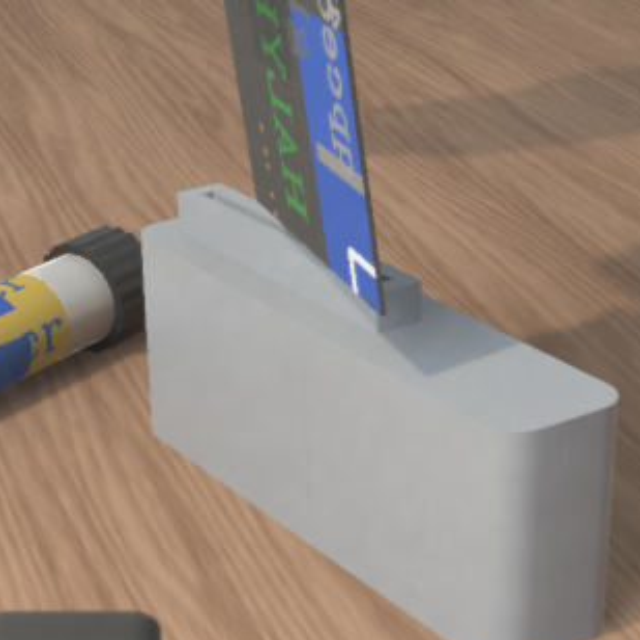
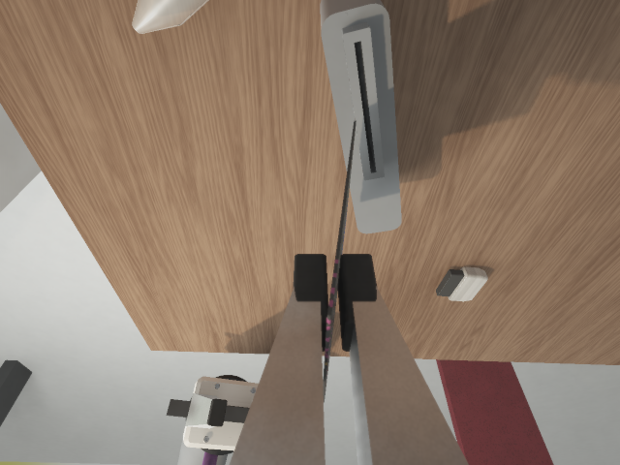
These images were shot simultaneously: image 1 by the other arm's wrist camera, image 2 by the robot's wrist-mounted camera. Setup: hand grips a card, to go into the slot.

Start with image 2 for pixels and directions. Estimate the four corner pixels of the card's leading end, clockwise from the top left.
[353, 123], [356, 123], [346, 219], [344, 219]
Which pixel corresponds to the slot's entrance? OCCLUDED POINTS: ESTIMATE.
[366, 116]
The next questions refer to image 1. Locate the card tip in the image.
[317, 254]
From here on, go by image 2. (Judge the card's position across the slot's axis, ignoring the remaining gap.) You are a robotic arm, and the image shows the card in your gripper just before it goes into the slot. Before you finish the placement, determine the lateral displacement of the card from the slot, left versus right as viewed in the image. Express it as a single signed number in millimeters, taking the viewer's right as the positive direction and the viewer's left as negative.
-11.1 mm
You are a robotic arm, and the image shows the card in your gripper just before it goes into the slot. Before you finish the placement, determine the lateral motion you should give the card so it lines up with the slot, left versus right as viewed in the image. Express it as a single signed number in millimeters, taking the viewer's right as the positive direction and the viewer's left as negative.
+11.1 mm
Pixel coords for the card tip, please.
[349, 177]
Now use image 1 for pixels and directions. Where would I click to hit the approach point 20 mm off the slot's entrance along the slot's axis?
[289, 120]
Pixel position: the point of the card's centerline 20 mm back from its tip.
[299, 136]
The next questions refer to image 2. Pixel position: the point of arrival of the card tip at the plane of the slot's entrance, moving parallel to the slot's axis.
[348, 169]
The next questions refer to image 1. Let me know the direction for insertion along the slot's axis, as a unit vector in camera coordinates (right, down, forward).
[0.02, 0.89, 0.46]
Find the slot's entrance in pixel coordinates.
[291, 233]
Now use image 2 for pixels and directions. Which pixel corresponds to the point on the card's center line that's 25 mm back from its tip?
[344, 215]
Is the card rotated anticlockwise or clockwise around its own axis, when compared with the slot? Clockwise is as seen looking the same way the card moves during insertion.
Clockwise
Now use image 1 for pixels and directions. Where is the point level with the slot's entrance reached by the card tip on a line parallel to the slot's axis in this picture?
[317, 288]
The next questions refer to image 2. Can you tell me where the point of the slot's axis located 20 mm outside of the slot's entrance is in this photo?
[372, 142]
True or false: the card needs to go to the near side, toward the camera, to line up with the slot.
True
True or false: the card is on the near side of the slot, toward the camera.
False
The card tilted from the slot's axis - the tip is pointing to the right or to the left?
Right
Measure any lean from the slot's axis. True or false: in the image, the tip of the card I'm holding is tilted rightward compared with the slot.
True
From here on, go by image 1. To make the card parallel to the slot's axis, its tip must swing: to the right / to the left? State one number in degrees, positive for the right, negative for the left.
-7.4
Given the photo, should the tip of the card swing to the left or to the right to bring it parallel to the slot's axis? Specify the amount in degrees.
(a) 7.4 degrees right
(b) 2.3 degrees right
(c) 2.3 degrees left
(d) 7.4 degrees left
d
